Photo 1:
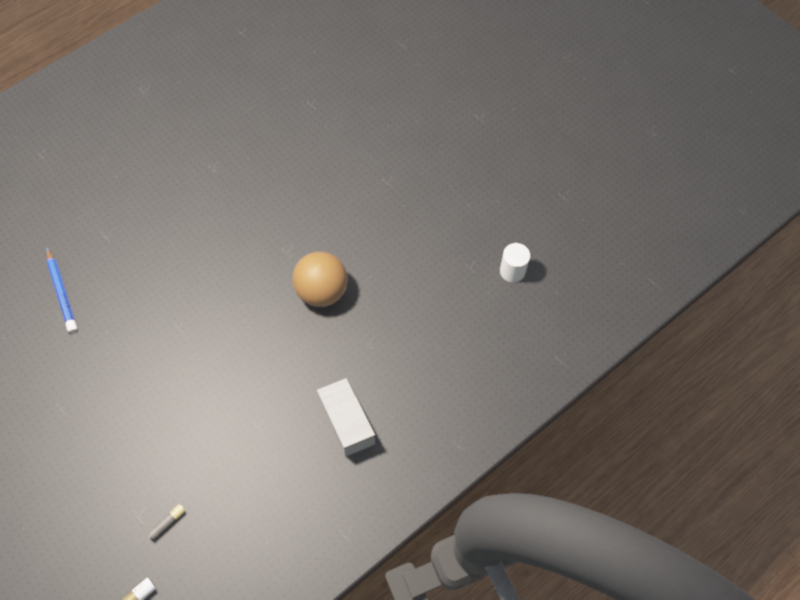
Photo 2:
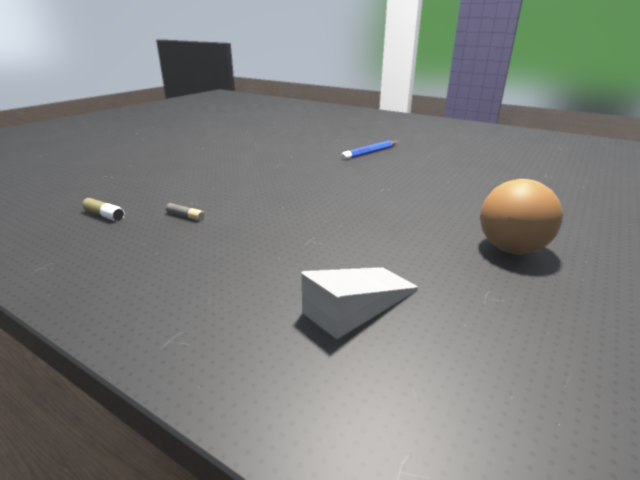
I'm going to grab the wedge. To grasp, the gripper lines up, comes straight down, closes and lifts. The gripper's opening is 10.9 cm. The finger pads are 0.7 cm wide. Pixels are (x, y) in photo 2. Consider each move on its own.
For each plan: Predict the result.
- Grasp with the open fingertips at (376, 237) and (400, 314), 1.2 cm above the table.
A finger catches its edge, and pushes it aside.
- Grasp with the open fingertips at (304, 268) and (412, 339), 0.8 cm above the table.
It's held firmly, and lifts cleanly.
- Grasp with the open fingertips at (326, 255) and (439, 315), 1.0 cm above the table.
It's held firmly, and lifts cleanly.
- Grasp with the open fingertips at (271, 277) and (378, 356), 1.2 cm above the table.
It's held firmly, and lifts cleanly.
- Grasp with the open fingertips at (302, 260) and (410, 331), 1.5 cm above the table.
It's held firmly, and lifts cleanly.
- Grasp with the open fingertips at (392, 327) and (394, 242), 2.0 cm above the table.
The fingers miss it, and close on air.
